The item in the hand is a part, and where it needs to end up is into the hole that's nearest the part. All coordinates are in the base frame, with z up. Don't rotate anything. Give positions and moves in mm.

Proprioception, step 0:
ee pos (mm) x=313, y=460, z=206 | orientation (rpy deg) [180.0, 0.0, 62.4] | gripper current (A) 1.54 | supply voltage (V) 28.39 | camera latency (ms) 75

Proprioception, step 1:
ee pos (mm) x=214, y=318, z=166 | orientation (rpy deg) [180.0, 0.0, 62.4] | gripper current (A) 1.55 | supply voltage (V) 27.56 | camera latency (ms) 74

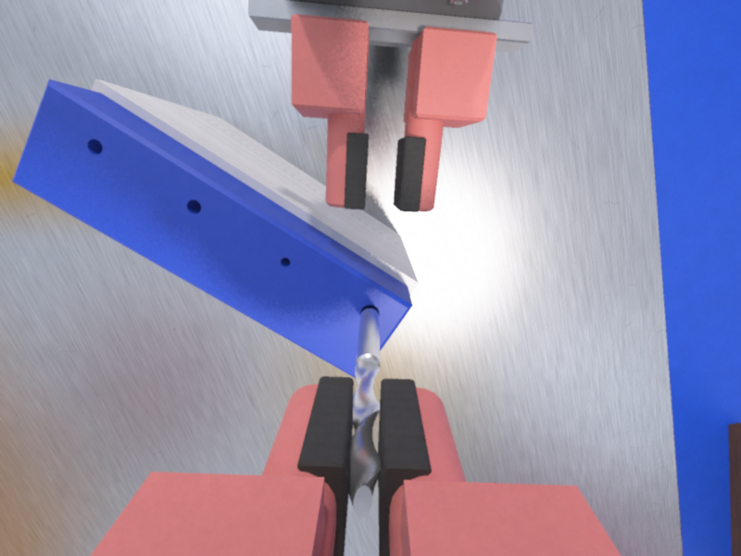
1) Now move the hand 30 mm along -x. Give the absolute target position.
x=184, y=318, z=166
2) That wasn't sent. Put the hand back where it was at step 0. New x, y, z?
x=313, y=460, z=206
